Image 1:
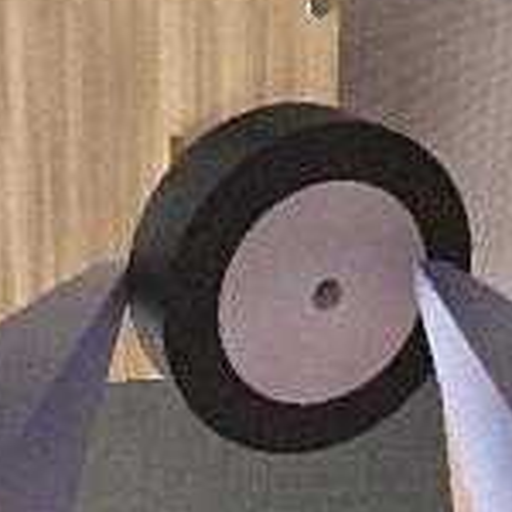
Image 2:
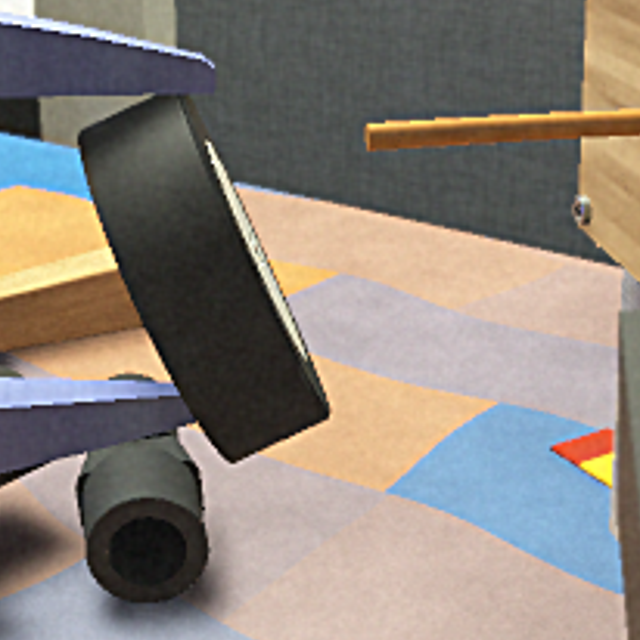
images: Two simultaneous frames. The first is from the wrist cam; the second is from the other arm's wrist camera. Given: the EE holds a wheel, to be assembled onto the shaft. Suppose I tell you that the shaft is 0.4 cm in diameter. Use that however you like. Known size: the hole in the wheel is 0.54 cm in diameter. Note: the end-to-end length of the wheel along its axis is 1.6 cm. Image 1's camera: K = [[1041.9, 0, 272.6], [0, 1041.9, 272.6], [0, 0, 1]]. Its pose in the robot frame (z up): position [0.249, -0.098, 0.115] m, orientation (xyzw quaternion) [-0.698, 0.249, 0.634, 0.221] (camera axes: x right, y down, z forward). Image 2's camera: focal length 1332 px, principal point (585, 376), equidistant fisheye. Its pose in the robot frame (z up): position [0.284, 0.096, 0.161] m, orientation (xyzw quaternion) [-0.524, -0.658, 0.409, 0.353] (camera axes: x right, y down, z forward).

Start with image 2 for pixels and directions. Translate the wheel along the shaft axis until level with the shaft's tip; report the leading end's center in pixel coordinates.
(364, 240)
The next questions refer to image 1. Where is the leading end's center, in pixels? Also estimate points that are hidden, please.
(280, 262)
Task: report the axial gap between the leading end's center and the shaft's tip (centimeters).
1.65 cm
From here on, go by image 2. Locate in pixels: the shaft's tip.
(367, 137)
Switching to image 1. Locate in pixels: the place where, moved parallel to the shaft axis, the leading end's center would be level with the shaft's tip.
(271, 232)
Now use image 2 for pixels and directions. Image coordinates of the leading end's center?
(256, 250)
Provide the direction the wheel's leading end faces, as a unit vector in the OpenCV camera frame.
[0.90, -0.42, 0.14]
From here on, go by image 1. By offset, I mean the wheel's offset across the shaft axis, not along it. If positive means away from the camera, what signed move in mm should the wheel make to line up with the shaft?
-7.4 mm
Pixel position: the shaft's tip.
(177, 210)
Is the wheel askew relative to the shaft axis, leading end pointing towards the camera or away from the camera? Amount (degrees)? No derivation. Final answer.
towards, 4 deg
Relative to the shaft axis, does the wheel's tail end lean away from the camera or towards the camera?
away
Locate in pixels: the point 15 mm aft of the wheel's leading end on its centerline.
(323, 292)
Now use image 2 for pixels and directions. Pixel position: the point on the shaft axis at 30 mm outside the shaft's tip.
(160, 153)
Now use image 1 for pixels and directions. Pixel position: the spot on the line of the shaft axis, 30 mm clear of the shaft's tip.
(179, 265)
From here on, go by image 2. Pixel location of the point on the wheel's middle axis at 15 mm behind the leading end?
(166, 292)
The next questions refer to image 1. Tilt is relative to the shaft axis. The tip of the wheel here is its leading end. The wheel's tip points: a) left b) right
a
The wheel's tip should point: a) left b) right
b
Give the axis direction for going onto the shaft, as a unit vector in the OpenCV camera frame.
[-0.10, -0.34, 0.93]
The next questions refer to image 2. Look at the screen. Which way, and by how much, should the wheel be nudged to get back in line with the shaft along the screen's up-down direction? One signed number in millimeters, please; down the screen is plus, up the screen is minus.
-15.3 mm
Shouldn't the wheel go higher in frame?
Yes
